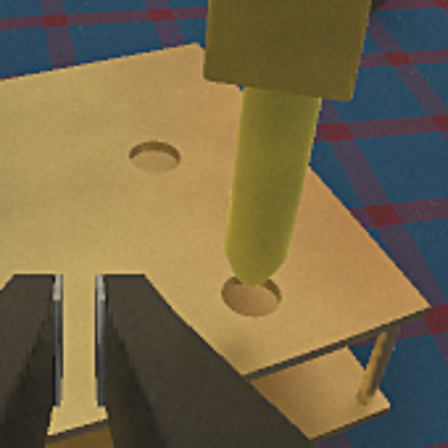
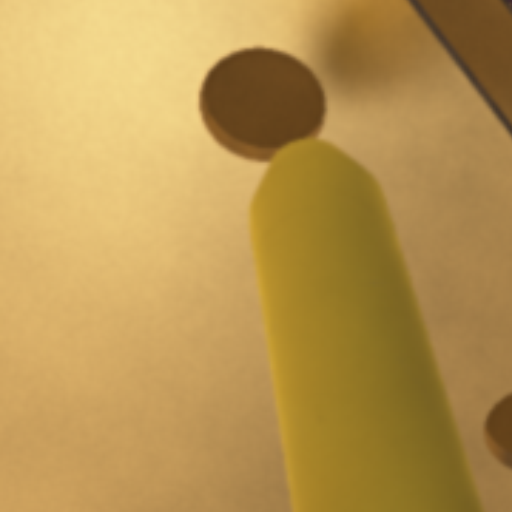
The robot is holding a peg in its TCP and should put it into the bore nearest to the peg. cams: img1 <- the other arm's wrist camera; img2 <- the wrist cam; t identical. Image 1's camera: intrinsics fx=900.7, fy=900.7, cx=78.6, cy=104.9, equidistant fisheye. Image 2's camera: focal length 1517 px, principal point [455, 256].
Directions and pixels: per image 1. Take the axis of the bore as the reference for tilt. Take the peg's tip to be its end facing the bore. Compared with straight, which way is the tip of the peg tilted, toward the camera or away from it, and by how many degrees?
Away from the camera, 11°
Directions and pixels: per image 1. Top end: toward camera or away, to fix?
away
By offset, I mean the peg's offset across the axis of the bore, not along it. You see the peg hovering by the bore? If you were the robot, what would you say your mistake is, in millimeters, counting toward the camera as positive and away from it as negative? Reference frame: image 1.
+6.5 mm
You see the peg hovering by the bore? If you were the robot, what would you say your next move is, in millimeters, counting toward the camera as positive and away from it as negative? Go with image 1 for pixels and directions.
-6.5 mm
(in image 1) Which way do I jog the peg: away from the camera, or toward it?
away
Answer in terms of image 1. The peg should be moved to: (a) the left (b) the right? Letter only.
b
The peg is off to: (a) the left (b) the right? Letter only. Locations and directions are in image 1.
a
